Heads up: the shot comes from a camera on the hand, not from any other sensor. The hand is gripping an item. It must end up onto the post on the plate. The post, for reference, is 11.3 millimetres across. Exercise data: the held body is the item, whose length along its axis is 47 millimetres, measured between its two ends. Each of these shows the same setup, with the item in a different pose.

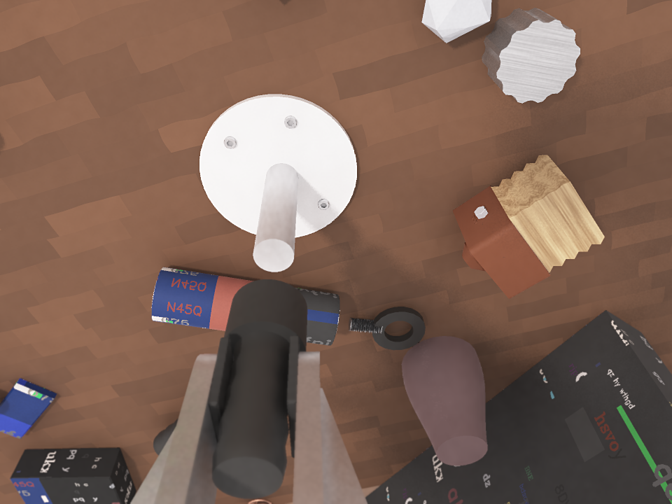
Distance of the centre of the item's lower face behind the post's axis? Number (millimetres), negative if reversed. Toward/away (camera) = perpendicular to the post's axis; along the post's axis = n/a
4
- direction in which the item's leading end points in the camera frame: [-0.02, -0.55, 0.84]

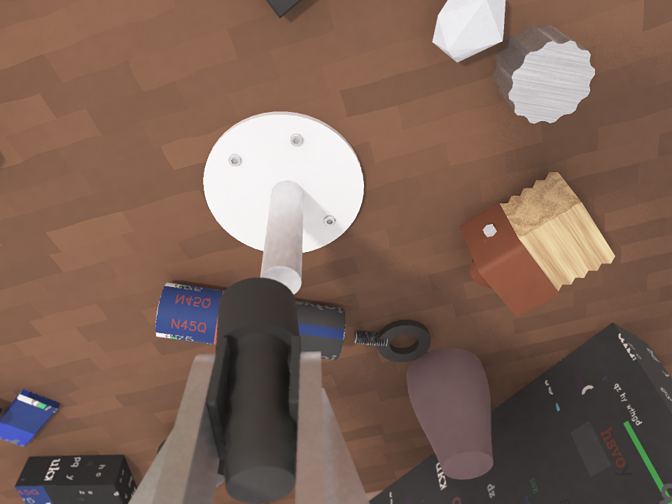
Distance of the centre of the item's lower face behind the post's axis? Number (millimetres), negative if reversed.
-2
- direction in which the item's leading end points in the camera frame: [-0.13, -0.61, 0.78]

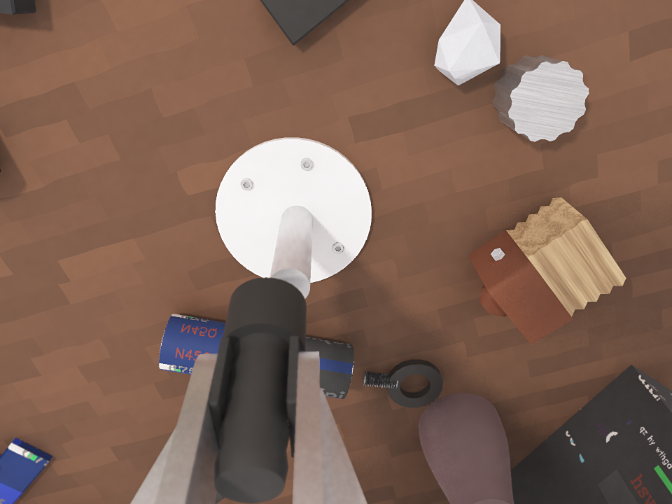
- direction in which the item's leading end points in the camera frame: [-0.03, -0.60, 0.80]

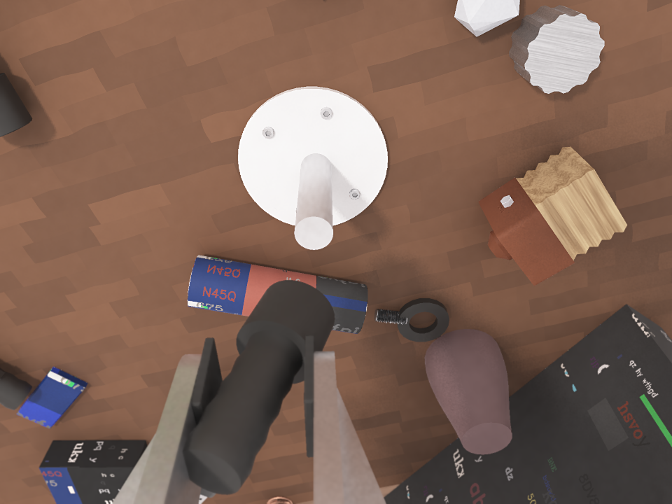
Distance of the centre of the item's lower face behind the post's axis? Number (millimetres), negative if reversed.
6
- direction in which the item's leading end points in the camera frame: [0.28, -0.53, 0.80]

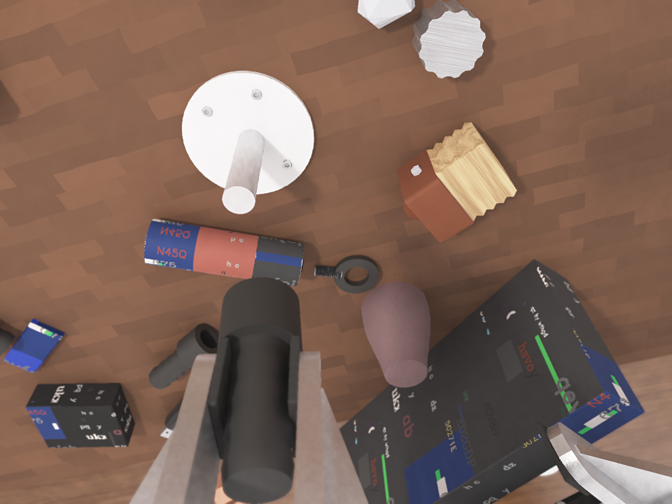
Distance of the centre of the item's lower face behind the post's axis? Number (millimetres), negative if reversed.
-9
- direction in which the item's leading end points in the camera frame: [-0.10, -0.61, 0.78]

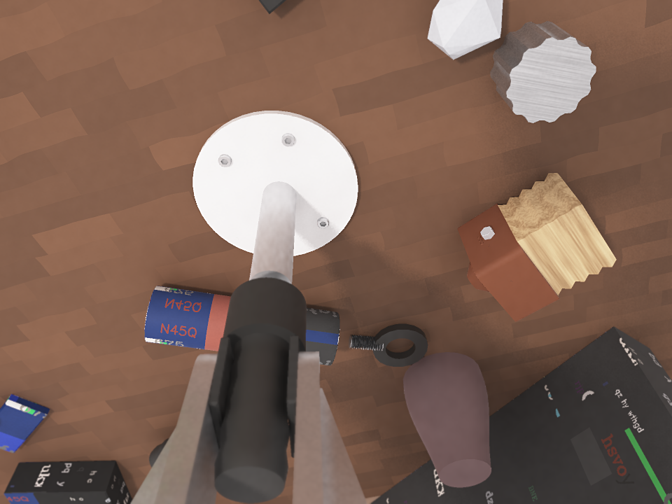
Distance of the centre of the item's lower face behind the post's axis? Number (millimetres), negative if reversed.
0
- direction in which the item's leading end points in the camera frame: [-0.03, -0.60, 0.80]
